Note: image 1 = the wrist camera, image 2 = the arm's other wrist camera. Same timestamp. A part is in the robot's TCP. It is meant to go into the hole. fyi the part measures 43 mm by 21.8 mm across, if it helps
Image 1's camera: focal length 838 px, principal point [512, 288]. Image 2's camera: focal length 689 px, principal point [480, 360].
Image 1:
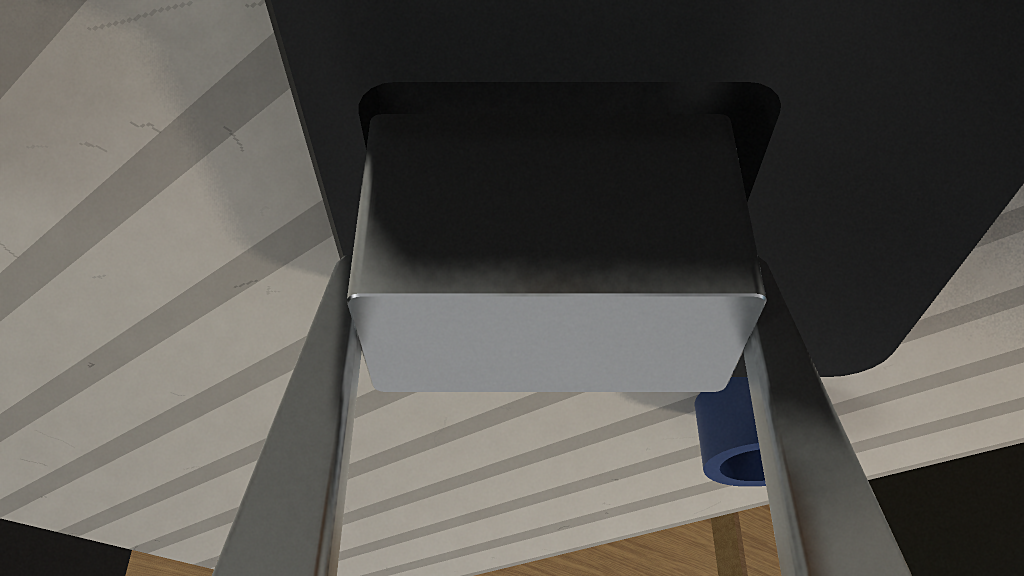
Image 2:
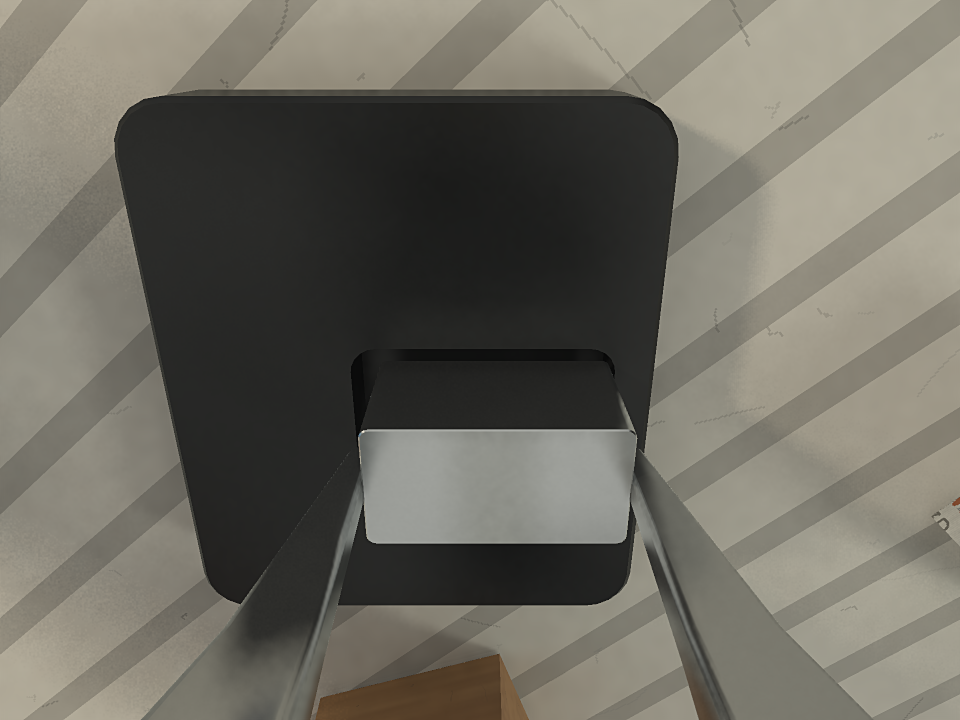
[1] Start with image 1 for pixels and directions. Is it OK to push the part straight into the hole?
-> Yes. It's lined up and straight, so slide it straight in.
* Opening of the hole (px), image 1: [565, 167]
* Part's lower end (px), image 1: [547, 174]
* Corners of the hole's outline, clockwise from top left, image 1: [352, 82], [791, 82], [735, 235], [384, 235]
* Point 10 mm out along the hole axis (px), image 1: [567, 229]
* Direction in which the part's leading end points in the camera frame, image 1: [0.00, -0.83, 0.55]
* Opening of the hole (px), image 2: [482, 416]
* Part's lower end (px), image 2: [494, 411]
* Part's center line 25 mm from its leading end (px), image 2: [497, 487]
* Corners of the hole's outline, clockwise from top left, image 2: [348, 349], [617, 349], [605, 478], [359, 478]
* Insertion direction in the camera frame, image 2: [0.00, -0.42, 0.91]
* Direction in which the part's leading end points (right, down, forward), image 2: [0.00, -0.42, 0.91]
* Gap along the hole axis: 0.2 mm
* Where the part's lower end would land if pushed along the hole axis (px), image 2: [494, 411]
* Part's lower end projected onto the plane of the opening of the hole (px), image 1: [547, 173]
